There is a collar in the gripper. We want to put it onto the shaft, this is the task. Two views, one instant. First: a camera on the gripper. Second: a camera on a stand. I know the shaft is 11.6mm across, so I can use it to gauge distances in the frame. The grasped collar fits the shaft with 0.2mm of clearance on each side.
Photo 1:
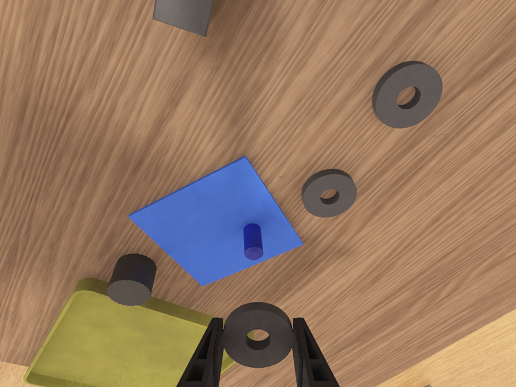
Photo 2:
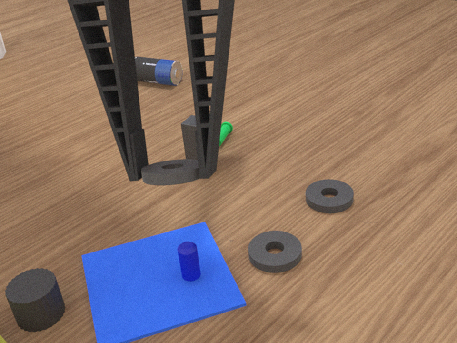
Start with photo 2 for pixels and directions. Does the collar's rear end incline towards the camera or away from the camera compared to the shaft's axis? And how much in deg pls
Away, 19°

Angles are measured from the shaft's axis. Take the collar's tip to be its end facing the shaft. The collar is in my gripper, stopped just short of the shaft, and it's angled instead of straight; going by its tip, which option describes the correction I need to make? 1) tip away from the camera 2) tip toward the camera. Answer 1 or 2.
1

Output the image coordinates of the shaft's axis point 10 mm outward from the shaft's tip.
(184, 232)

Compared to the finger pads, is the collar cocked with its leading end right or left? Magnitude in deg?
0°

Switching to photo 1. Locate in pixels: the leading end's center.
(258, 330)

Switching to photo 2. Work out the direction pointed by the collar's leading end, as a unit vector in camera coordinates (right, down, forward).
[0.09, 0.97, 0.23]

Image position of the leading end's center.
(173, 177)

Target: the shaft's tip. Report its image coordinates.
(186, 245)

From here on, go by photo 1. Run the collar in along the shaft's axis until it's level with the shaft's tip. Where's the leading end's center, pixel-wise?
(252, 256)

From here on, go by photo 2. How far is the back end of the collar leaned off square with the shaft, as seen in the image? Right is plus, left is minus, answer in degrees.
3°

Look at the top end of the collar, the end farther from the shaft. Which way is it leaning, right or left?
Right

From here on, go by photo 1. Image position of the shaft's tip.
(254, 256)

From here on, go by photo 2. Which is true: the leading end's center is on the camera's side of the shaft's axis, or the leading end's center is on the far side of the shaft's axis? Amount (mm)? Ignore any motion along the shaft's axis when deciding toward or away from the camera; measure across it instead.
Camera's side, 0.2 mm

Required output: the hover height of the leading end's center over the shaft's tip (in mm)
48.3 mm

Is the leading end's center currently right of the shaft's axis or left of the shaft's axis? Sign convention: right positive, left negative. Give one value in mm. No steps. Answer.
-1.0

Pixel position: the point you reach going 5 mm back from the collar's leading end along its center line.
(172, 168)

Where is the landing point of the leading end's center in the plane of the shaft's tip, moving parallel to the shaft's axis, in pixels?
(185, 245)

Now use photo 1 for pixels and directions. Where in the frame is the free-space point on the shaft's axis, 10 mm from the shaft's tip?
(255, 268)
